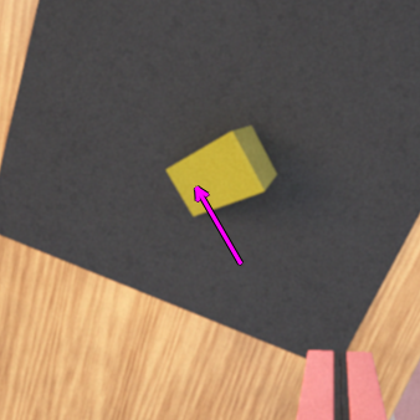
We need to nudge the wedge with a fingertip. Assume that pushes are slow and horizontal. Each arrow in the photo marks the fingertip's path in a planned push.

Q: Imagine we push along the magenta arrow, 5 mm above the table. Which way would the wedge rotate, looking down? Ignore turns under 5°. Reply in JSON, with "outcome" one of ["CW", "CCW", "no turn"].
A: {"outcome": "CW"}
